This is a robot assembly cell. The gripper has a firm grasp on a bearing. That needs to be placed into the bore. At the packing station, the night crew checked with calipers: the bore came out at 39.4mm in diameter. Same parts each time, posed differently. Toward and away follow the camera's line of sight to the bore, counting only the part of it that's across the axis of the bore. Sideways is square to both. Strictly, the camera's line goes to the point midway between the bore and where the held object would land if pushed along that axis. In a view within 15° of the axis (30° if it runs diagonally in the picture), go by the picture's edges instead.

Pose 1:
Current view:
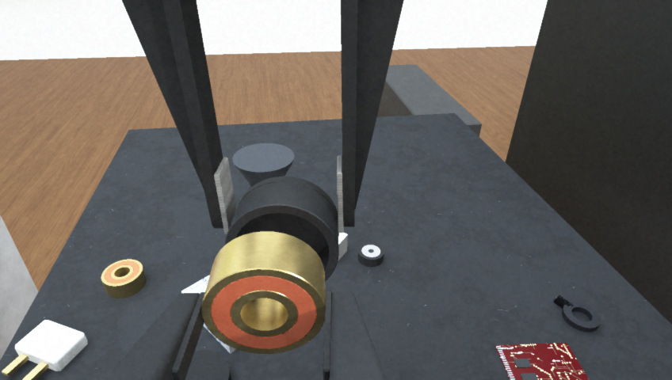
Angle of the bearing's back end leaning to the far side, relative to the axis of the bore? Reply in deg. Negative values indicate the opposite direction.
1.7
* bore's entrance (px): x=281, y=253
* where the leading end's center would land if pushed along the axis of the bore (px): x=278, y=230

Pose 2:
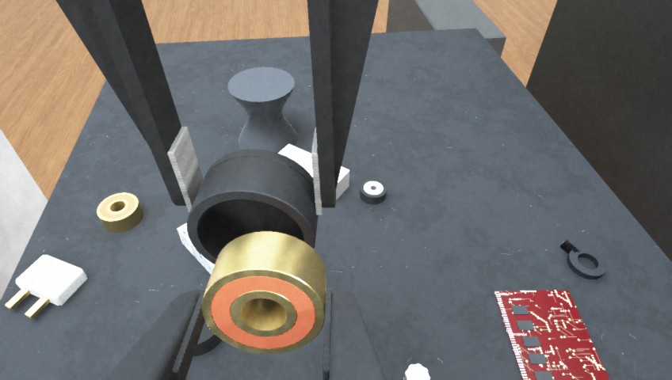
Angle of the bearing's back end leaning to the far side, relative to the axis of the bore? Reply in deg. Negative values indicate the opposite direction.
-9.6
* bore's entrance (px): x=251, y=238
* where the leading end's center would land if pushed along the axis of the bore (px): x=277, y=244

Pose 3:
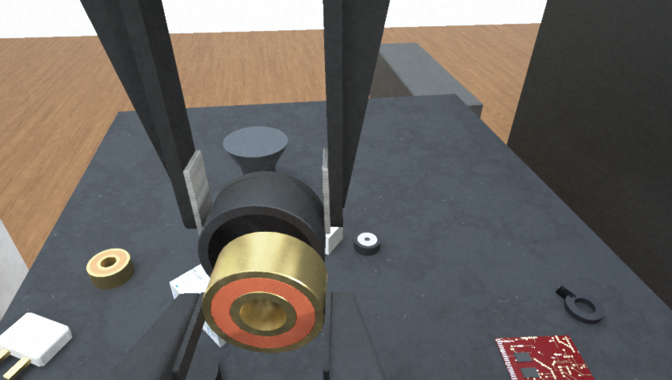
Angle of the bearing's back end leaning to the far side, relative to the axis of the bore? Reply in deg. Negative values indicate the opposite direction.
1.9
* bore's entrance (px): x=261, y=257
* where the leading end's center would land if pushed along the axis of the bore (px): x=276, y=253

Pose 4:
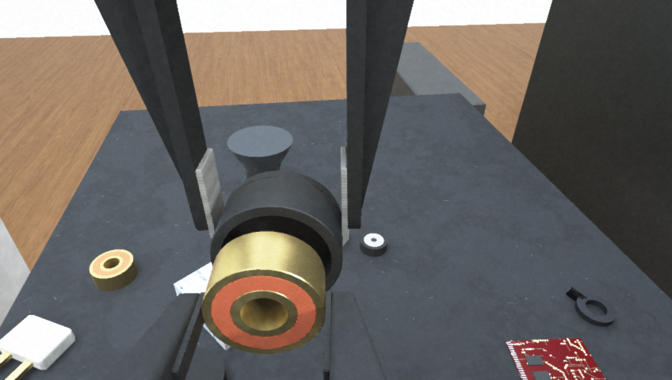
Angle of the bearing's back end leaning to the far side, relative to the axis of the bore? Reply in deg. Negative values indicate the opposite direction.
-0.7
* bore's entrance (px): x=276, y=260
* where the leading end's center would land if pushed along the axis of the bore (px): x=271, y=264

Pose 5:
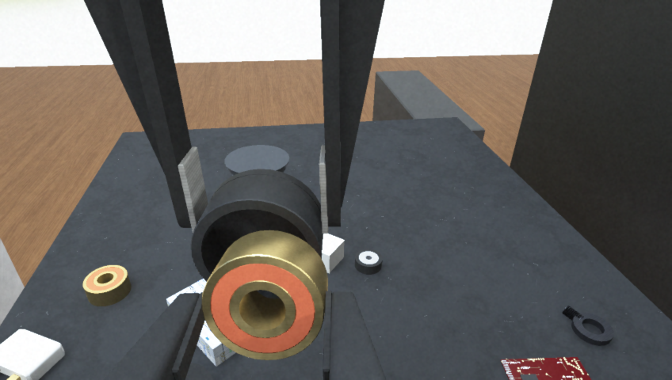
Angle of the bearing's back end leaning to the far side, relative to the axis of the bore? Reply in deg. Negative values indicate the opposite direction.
-8.4
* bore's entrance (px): x=256, y=256
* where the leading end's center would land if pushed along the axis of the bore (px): x=276, y=266

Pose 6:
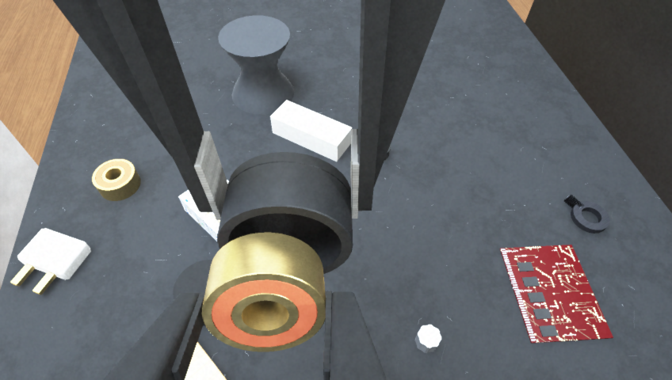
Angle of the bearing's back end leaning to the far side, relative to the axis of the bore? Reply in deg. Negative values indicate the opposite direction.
-14.6
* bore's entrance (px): x=285, y=247
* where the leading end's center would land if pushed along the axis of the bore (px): x=270, y=253

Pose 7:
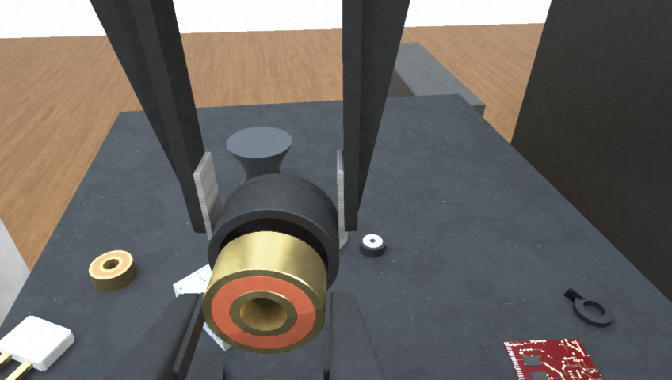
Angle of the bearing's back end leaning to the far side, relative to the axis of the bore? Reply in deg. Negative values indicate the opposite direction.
0.0
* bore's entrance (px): x=273, y=263
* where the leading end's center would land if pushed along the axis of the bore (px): x=273, y=263

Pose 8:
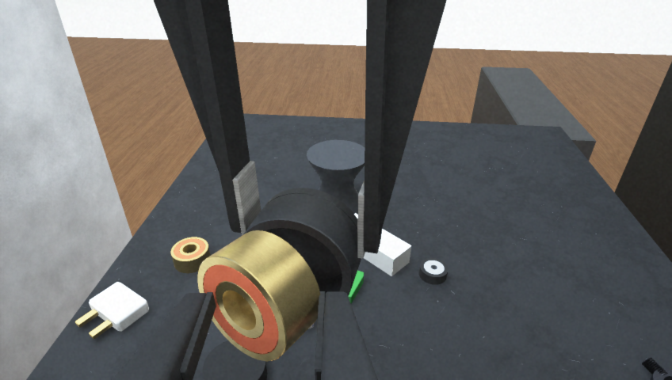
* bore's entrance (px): x=292, y=270
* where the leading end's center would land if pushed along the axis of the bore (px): x=292, y=251
